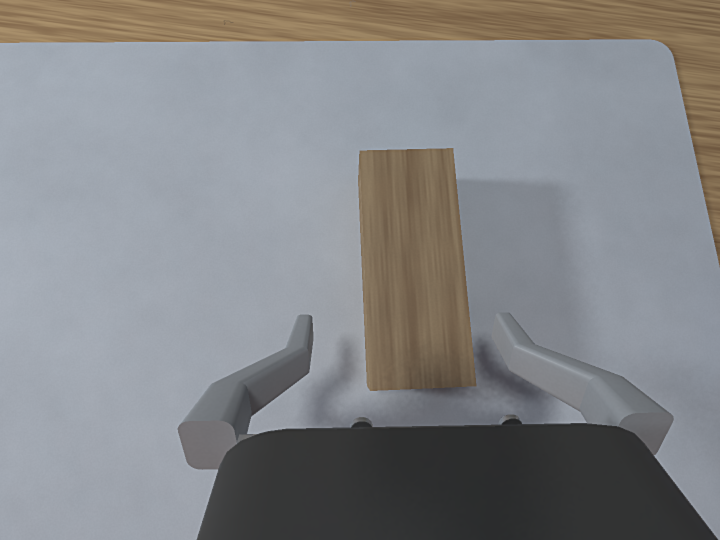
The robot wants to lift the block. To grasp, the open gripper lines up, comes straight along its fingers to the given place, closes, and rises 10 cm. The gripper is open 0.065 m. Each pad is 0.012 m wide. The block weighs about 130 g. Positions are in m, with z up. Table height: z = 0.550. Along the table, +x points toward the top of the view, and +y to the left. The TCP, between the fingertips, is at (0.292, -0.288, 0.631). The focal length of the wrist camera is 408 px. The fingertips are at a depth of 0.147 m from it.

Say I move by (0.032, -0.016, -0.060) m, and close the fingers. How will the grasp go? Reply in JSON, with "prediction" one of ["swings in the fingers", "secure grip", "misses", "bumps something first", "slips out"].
{"prediction": "secure grip"}

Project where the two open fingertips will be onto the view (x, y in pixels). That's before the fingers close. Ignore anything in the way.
(355, 275) and (479, 273)

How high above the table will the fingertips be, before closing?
0.022 m

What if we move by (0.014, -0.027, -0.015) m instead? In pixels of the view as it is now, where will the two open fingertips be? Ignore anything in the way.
(383, 295) and (543, 294)

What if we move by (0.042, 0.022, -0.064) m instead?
(284, 258) and (406, 257)
